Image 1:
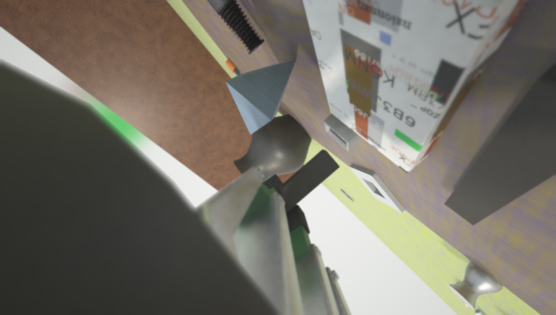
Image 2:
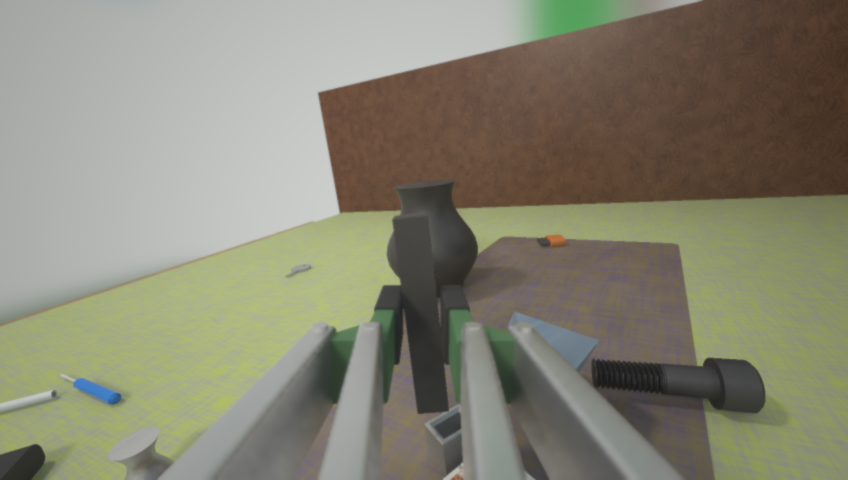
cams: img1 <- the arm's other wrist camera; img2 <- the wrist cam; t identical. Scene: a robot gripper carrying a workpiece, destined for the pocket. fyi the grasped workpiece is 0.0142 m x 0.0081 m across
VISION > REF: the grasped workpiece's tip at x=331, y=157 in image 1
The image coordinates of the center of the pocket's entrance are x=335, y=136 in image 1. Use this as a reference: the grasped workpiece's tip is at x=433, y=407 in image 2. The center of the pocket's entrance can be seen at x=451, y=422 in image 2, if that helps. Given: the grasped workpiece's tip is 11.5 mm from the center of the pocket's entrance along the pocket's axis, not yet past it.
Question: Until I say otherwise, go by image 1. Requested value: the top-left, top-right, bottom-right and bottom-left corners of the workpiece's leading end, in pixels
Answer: x=323, y=149, x=326, y=150, x=339, y=166, x=336, y=164
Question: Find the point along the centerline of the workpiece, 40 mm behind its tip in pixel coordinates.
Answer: x=284, y=198
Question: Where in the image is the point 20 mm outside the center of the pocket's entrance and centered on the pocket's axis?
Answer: x=312, y=157
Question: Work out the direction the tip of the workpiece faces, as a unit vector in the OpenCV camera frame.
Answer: [0.75, -0.66, -0.06]
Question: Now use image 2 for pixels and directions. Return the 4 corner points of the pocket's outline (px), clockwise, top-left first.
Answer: x=433, y=424, x=458, y=409, x=470, y=420, x=444, y=436
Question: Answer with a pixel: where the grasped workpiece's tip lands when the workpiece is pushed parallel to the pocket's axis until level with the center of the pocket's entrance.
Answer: x=435, y=428
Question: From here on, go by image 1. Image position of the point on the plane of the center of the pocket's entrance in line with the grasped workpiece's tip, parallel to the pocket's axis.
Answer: x=344, y=145
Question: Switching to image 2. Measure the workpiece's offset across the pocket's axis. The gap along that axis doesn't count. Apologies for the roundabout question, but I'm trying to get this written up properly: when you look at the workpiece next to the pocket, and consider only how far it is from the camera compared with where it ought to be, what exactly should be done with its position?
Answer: Move it farther from the camera
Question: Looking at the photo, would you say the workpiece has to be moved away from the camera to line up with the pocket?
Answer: Yes
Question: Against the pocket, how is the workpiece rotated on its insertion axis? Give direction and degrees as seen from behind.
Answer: Clockwise 32.6°
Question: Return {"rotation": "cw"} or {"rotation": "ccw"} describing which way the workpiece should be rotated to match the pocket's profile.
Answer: {"rotation": "ccw"}
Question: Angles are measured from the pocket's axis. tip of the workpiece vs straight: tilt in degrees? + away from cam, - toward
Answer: -2.7°
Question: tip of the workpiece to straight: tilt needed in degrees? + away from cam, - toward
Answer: +2.7°
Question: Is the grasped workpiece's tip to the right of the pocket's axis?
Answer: No
